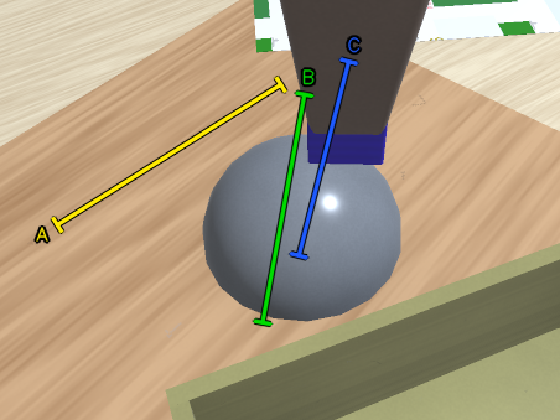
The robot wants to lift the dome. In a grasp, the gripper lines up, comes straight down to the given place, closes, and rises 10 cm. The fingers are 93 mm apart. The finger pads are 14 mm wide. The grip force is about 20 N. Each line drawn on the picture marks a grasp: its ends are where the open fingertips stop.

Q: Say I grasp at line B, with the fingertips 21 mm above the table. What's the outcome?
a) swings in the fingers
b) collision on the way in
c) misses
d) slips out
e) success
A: d
